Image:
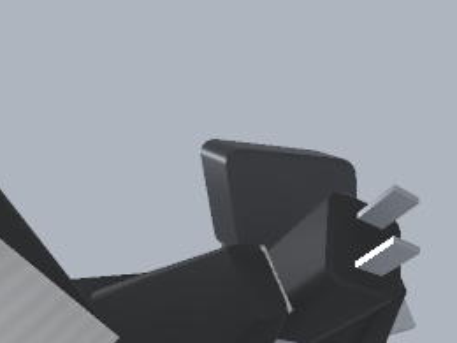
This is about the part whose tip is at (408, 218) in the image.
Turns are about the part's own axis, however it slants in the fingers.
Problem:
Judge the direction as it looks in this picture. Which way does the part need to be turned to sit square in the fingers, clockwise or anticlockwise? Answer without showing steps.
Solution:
anticlockwise
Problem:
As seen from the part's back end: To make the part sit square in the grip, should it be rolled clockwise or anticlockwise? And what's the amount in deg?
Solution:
24.6° clockwise
